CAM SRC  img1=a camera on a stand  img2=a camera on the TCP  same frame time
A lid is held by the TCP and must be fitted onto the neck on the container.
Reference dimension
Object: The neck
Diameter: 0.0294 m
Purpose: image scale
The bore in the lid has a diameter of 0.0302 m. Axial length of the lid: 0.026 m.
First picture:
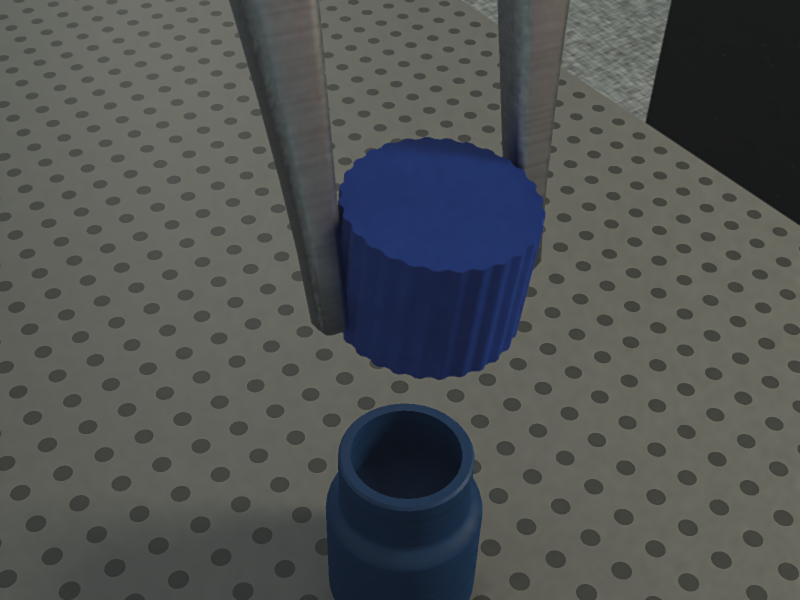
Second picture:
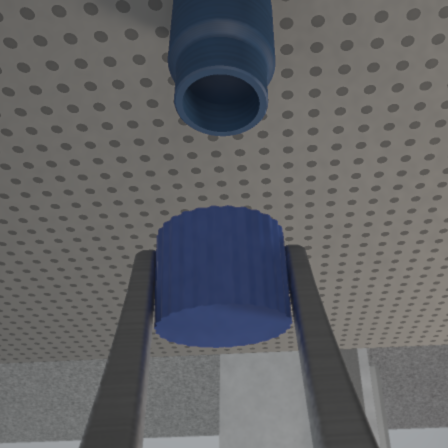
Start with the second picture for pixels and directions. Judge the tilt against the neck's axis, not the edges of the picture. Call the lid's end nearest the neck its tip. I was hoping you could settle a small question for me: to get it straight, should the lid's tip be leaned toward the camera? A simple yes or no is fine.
No

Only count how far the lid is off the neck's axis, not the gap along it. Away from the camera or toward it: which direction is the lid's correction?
Toward the camera.

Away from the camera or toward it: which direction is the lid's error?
Away from the camera.

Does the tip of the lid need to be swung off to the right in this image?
Yes.
